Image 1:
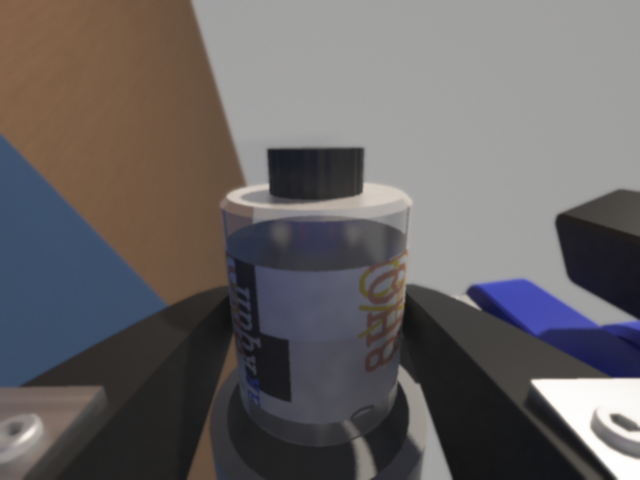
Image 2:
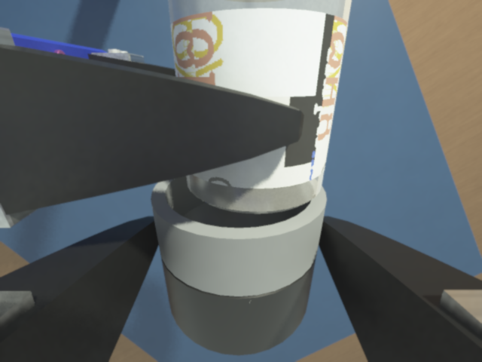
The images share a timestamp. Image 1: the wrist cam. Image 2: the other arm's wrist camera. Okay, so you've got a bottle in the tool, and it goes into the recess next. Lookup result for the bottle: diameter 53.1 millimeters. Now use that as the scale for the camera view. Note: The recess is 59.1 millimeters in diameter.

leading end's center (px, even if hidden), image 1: [318, 379]
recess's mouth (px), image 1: [318, 396]
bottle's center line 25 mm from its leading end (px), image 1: [317, 316]
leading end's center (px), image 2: [253, 181]
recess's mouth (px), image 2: [238, 185]
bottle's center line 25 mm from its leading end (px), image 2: [254, 119]
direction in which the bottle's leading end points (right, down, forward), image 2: [0.00, 0.91, 0.41]
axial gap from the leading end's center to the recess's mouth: 2.0 mm
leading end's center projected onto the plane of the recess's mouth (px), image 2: [253, 185]
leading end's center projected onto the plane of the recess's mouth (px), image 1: [318, 383]
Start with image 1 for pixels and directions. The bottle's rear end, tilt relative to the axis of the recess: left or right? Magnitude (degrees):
0°
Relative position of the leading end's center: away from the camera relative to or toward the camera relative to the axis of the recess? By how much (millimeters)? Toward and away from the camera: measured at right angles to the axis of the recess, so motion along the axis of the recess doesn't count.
5.9 mm away
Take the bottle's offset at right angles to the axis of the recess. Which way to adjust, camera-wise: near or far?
Near.
